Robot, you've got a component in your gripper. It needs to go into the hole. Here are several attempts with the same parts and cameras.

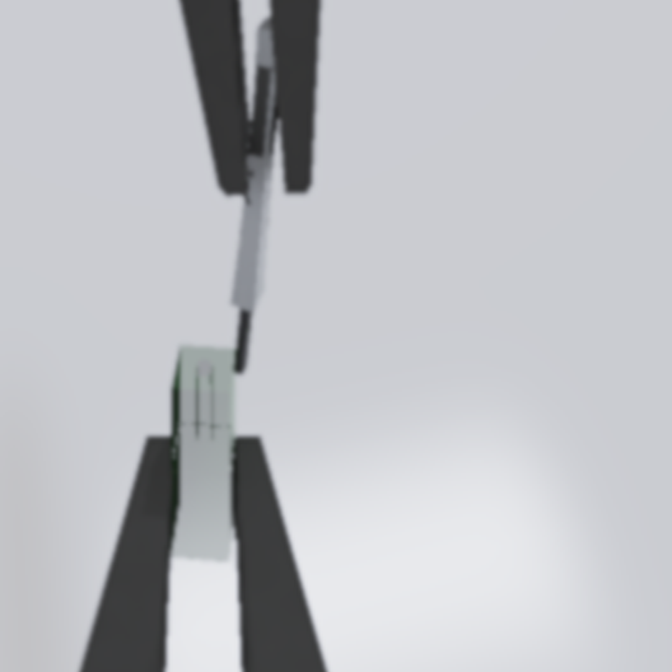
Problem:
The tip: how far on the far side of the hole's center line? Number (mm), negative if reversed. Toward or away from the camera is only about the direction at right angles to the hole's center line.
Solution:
0

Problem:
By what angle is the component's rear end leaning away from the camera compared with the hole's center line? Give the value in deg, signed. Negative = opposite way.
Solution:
-4
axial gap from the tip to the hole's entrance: 0 mm

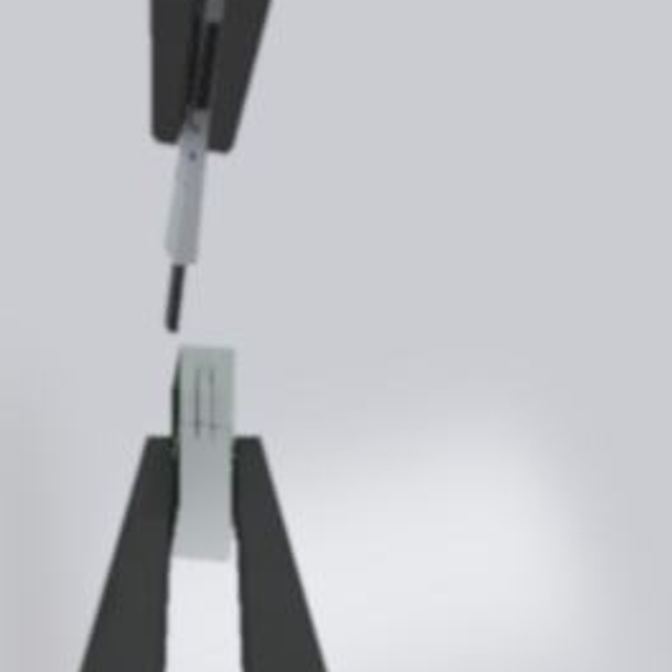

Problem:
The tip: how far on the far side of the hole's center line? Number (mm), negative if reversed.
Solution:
2

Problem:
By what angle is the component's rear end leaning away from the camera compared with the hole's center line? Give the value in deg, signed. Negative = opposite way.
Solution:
2
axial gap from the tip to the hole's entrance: 5 mm

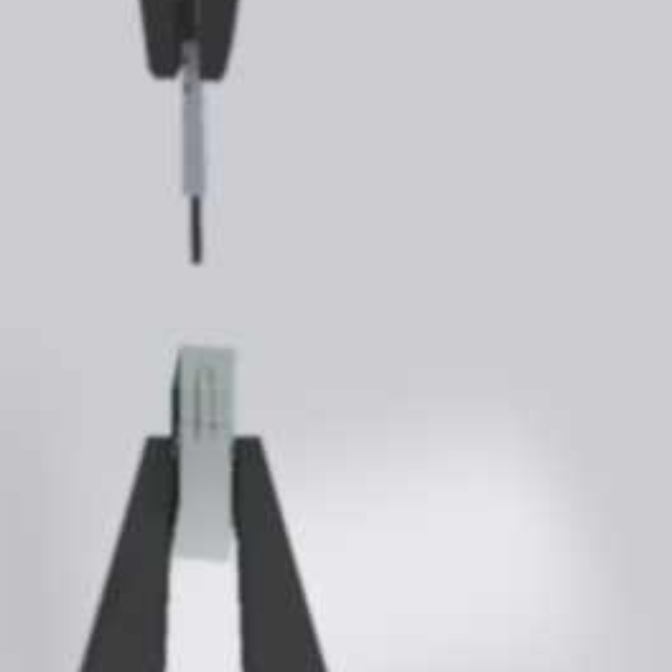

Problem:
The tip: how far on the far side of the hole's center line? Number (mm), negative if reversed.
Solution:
2

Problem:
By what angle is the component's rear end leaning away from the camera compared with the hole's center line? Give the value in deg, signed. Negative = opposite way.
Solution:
0
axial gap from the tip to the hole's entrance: 16 mm

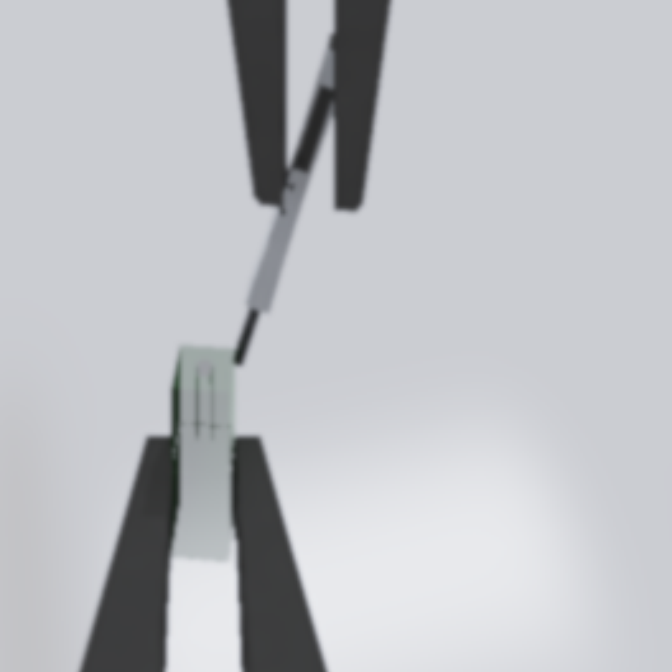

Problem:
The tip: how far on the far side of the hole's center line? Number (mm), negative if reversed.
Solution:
0

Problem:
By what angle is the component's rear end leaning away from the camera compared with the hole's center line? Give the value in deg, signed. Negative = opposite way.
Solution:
-11
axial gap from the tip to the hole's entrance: 2 mm

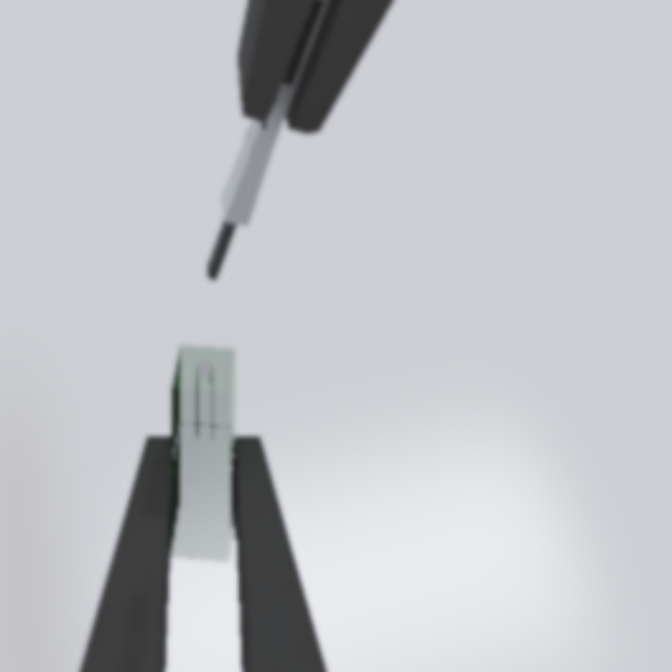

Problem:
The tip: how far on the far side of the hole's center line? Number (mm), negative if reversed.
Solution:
-1

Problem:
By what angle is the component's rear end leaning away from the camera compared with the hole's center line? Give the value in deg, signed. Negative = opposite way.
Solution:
-12
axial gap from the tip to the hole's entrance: 16 mm

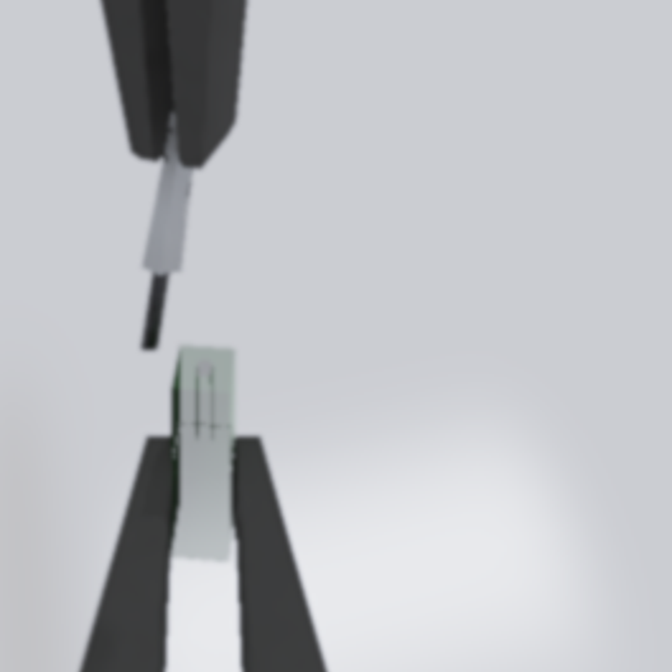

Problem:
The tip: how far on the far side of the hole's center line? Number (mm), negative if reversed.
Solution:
2

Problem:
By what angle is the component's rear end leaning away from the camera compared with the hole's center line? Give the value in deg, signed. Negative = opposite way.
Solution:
16
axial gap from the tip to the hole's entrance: 2 mm

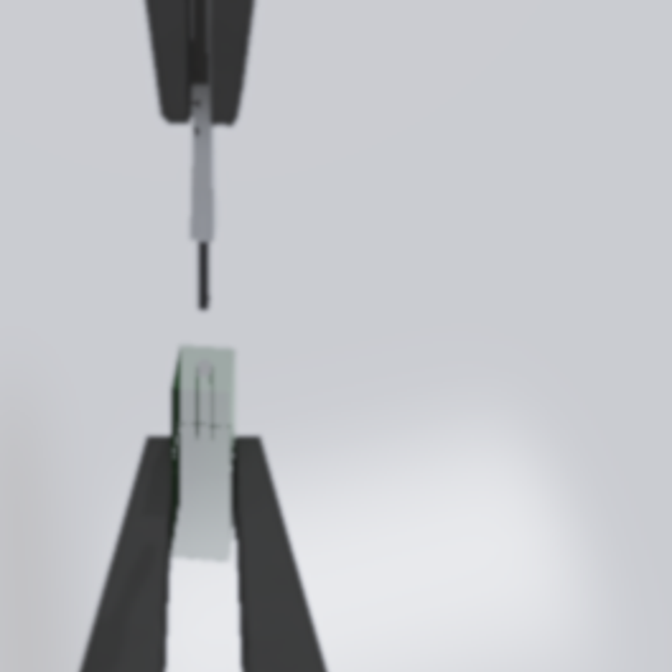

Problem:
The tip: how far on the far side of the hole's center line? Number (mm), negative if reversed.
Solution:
0

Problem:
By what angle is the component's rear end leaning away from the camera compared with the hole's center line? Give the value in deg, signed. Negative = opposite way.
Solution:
0
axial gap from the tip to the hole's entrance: 10 mm
